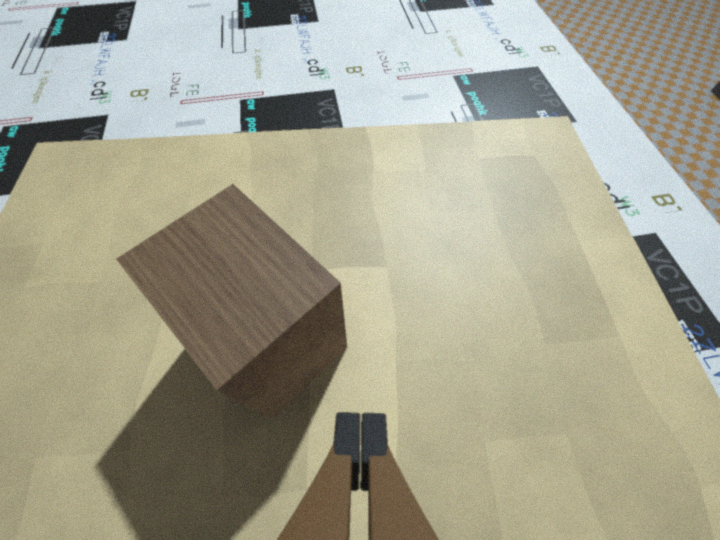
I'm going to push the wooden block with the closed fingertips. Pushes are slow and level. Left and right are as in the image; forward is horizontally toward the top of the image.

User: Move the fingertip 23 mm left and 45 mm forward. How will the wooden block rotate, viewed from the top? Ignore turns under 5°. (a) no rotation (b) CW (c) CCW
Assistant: c

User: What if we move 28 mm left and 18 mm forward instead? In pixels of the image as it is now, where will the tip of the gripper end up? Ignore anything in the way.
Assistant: (285, 371)
